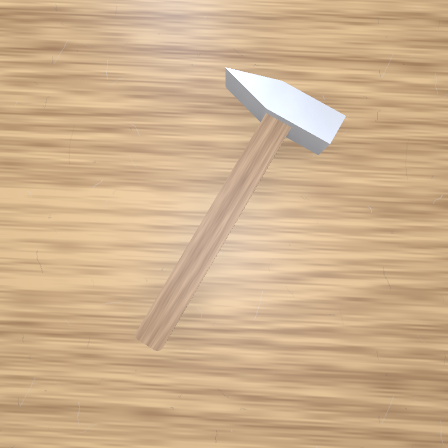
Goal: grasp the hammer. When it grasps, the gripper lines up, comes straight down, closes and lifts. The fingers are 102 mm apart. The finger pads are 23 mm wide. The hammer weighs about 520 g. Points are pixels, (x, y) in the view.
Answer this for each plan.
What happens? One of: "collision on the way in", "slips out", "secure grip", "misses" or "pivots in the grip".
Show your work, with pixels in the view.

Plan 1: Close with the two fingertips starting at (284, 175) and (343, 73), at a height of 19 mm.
Way in: clear.
The fingers overlap it by 8 mm from their tips.
Width at the pads: 26 mm
Once gripped, the pads press on it head-on.
Weight: about 520 g
Center of mass: (279, 126), 27 mm horizontally from the middle of where it's gripped
The pads can hold that.
Answer: secure grip
